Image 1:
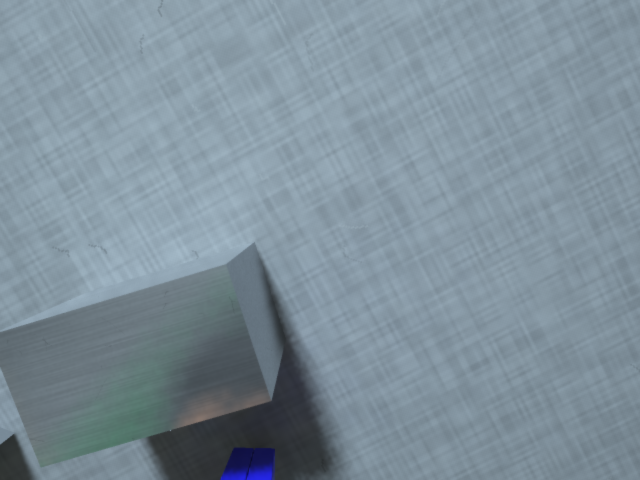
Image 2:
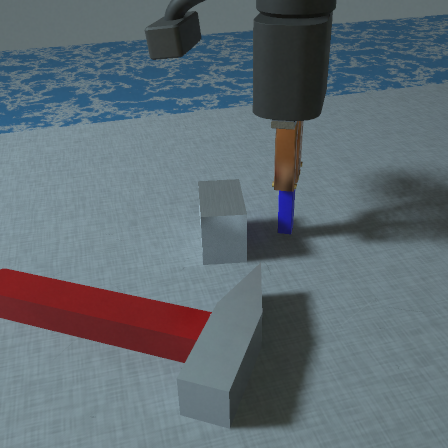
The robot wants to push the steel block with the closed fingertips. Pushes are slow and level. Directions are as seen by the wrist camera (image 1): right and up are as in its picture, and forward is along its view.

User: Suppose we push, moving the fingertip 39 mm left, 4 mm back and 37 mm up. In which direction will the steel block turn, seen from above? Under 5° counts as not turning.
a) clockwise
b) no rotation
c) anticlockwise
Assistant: a
